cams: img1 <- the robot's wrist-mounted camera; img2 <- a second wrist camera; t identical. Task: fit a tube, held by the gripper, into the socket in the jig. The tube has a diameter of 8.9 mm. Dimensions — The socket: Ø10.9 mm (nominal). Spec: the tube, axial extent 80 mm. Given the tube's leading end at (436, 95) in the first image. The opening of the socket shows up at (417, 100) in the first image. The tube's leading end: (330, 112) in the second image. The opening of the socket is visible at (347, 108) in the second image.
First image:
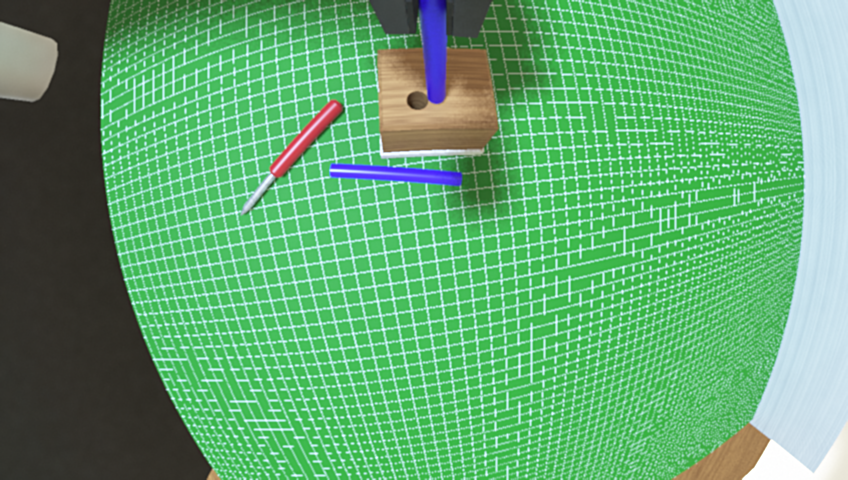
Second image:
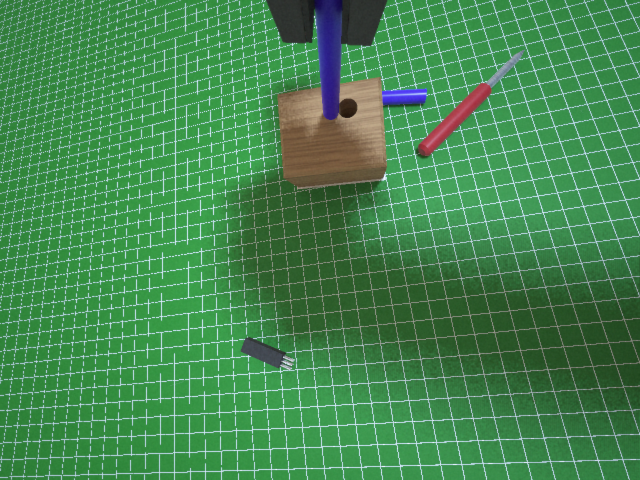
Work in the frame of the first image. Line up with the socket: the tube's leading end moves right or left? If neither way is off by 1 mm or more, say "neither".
Left
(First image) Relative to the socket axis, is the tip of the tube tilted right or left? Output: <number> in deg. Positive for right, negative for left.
7
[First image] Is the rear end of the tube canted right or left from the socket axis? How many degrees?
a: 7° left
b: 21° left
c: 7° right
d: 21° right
a
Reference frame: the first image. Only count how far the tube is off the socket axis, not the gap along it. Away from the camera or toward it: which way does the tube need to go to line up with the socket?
toward
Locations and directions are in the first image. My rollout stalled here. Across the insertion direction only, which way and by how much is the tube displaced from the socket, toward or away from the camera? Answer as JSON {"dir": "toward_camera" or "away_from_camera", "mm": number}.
{"dir": "away_from_camera", "mm": 3.6}
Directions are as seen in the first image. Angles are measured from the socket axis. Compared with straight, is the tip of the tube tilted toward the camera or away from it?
The tip is tilted 4° away from the camera.
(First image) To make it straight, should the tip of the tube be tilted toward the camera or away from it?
The tip should be tilted 4° toward the camera.
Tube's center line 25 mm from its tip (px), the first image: (435, 71)
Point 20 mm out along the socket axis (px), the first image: (420, 80)
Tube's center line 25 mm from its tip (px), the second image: (330, 86)
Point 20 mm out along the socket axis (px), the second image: (344, 90)
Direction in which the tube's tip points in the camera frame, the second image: [0.05, 0.01, 1.00]
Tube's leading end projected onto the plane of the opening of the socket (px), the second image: (331, 113)
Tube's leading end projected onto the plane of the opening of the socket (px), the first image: (435, 97)
